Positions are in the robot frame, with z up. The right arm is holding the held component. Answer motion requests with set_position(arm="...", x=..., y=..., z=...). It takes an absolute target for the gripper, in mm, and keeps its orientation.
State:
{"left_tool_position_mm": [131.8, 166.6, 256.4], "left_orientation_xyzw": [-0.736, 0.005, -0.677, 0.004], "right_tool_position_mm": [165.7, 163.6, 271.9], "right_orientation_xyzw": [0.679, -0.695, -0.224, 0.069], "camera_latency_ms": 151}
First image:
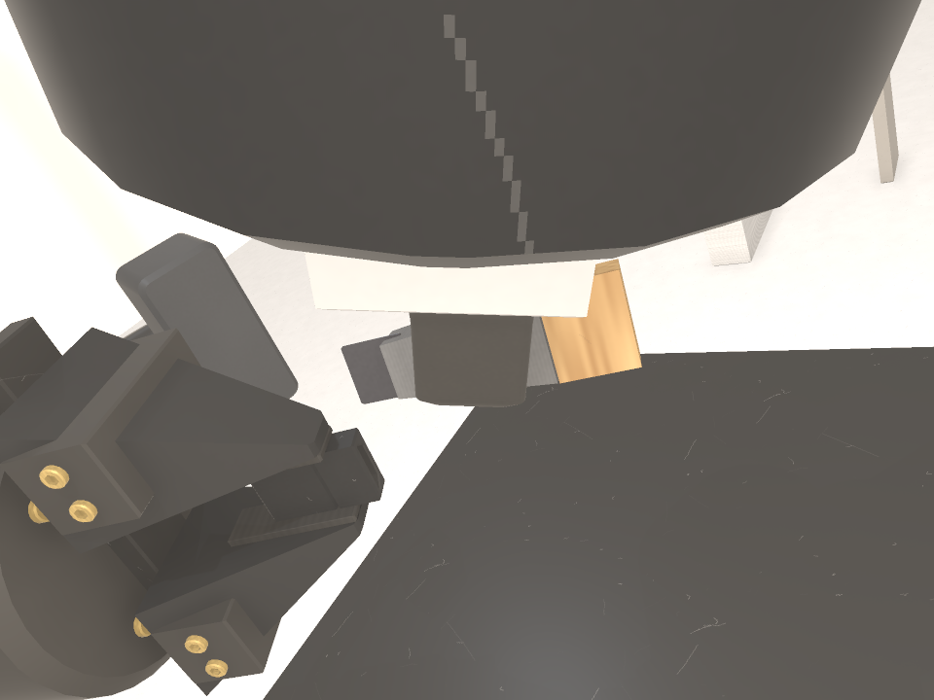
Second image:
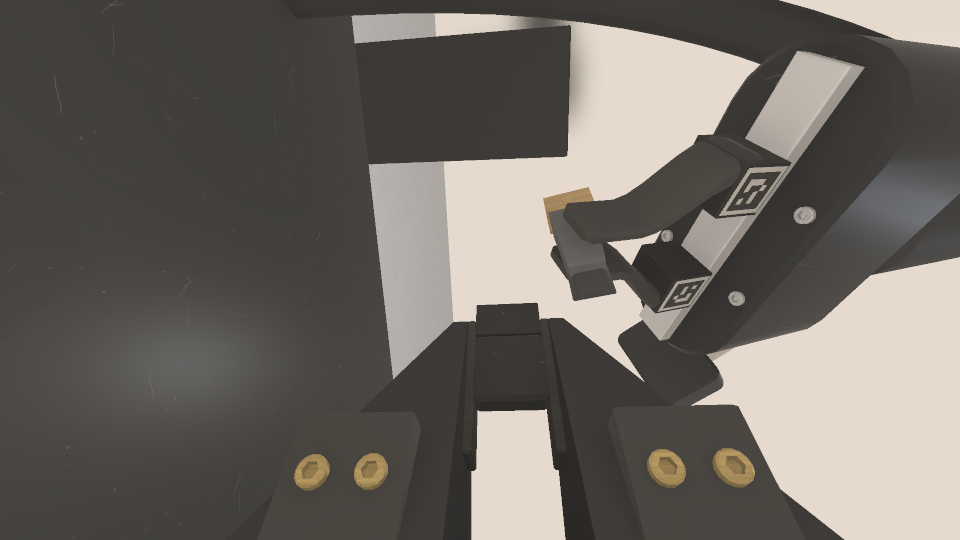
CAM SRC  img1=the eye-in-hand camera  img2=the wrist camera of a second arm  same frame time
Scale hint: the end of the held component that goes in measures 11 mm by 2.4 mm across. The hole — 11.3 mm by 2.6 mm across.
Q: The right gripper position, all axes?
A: [165.7, 163.6, 271.9]
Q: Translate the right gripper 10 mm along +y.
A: set_position(arm="right", x=165.7, y=173.6, z=271.9)
